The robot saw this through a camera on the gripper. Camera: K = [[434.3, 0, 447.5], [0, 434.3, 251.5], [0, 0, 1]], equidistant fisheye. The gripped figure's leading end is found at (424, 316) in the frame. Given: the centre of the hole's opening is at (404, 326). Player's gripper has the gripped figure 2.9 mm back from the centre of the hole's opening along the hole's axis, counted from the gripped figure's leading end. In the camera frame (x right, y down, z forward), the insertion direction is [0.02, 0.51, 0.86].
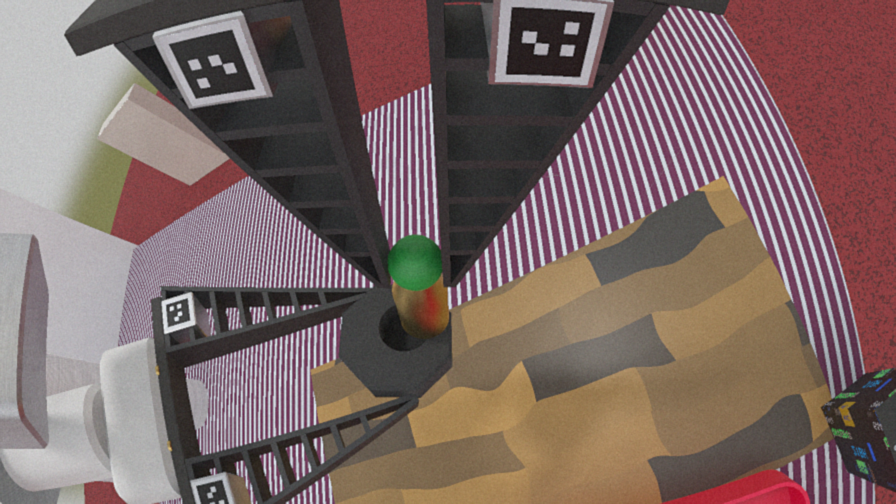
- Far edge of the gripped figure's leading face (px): (419, 296)
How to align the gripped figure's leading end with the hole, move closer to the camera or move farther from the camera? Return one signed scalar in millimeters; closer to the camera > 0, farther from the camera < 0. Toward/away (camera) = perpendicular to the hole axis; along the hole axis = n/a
+1.2
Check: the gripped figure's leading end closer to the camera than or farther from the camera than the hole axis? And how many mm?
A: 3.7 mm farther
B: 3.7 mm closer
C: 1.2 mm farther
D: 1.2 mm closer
C
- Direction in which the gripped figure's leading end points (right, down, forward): [0.02, 0.51, 0.86]
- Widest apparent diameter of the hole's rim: 52 px
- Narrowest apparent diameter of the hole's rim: 48 px
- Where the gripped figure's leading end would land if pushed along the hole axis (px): (425, 319)
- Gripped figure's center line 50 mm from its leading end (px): (414, 255)
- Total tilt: 0°
